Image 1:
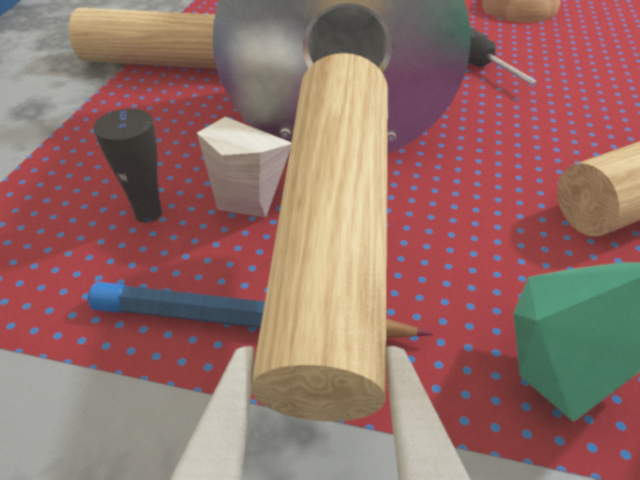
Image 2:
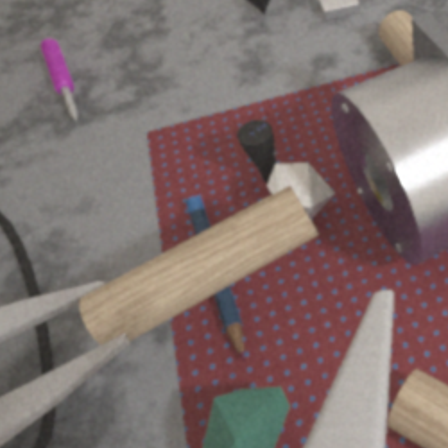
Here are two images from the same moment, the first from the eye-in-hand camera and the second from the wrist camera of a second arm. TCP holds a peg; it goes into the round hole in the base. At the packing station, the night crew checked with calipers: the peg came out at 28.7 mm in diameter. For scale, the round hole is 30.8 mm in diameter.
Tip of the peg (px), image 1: x=344, y=91
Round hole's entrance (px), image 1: x=347, y=48
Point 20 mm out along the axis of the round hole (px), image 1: x=345, y=72
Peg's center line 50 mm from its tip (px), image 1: x=334, y=202
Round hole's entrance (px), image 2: x=375, y=180
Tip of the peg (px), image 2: x=304, y=210
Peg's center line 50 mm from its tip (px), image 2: x=211, y=261
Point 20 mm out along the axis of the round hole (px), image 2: x=341, y=196
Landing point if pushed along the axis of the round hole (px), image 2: x=375, y=176
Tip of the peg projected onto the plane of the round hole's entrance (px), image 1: x=347, y=40
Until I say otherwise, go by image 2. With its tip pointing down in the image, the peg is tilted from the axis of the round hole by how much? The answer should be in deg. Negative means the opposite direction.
-4
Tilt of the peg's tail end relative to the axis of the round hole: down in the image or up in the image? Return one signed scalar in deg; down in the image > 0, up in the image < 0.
+4
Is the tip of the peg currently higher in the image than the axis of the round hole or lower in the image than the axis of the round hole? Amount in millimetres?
Higher, 2.1 mm
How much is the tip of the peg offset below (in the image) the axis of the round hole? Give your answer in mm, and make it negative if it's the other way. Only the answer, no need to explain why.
-2.1
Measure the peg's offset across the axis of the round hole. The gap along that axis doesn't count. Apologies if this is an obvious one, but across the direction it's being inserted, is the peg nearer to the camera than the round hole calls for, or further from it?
nearer
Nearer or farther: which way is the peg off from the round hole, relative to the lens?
Nearer
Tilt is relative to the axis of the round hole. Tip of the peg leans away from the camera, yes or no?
No
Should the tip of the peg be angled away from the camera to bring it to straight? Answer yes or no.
yes
